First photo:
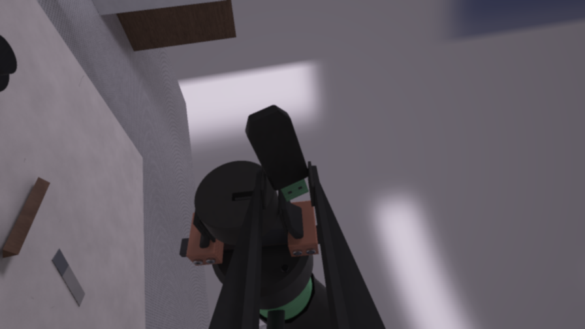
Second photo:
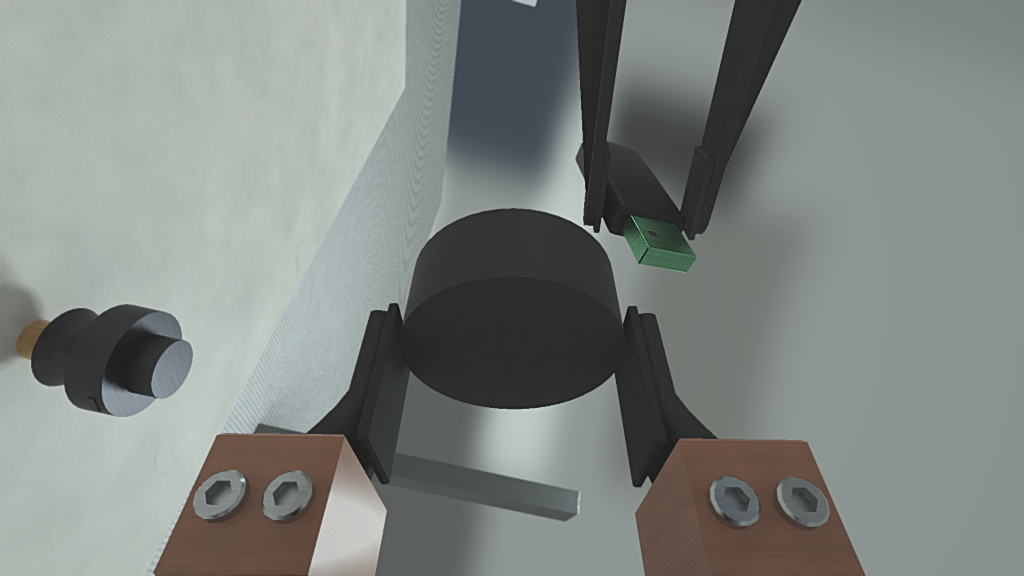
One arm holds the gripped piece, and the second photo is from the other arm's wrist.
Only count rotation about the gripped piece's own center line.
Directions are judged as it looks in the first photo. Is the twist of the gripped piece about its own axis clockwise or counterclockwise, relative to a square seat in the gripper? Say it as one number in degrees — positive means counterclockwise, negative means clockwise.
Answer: 17
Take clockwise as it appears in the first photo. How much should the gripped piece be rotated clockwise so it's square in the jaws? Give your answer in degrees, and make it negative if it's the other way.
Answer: 17
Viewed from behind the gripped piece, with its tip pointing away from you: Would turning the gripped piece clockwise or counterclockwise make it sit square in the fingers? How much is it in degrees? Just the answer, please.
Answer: 17° clockwise
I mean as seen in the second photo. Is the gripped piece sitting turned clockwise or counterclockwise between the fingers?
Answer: clockwise
